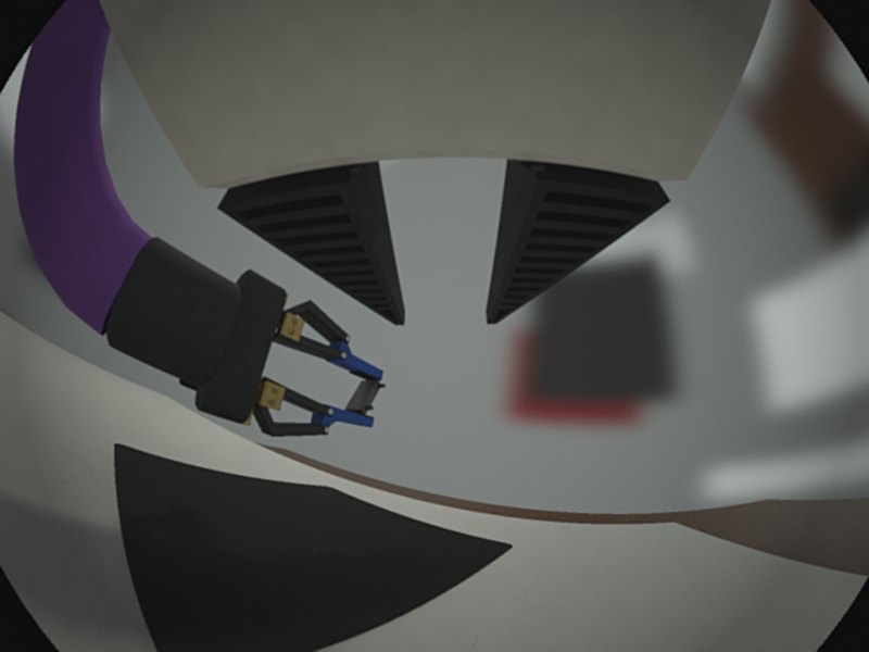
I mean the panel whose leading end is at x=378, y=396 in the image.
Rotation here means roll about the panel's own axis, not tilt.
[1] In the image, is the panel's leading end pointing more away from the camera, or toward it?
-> toward

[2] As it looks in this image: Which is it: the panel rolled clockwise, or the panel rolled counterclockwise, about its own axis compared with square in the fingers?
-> clockwise
